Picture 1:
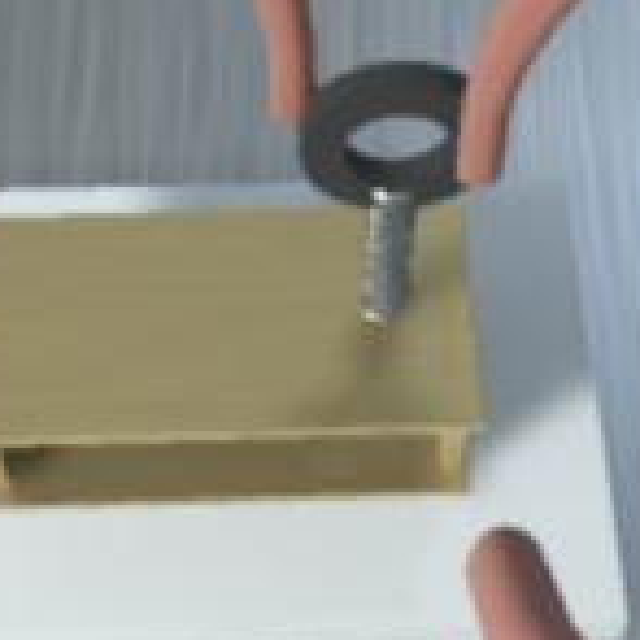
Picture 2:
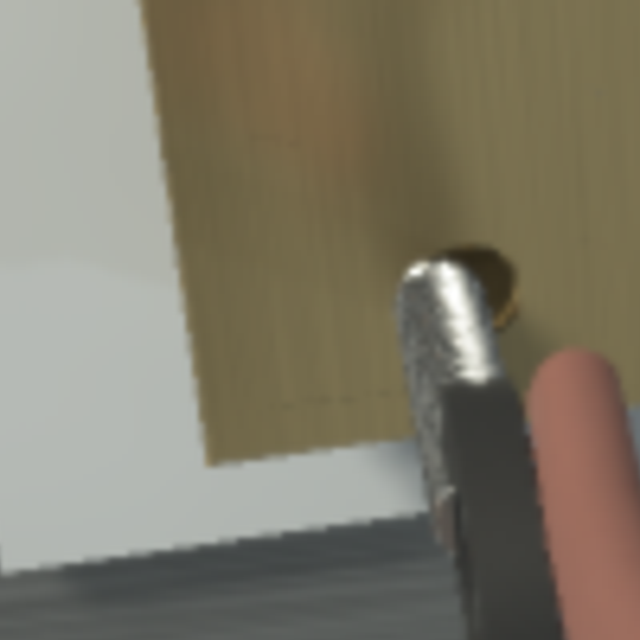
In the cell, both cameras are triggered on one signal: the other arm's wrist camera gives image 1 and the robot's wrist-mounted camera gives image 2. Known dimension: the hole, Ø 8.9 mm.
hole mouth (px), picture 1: (390, 297)
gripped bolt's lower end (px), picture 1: (383, 302)
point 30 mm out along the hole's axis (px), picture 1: (400, 190)
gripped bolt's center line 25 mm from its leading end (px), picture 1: (391, 213)
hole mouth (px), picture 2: (468, 294)
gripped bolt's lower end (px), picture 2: (438, 300)
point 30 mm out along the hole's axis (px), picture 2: (514, 477)
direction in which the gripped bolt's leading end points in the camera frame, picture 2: [-0.13, -0.31, 0.94]
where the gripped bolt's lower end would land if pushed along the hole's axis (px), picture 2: (434, 284)
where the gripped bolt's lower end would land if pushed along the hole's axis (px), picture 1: (383, 311)
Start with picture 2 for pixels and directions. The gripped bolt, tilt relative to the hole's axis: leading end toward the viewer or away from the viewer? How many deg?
0.0°
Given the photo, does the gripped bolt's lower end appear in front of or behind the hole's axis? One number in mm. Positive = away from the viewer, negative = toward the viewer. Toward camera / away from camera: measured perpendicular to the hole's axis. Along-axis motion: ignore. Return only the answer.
-1.8
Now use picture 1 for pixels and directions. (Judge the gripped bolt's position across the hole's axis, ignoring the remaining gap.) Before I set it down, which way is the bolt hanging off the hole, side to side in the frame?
Left
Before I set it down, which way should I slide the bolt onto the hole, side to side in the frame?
Right
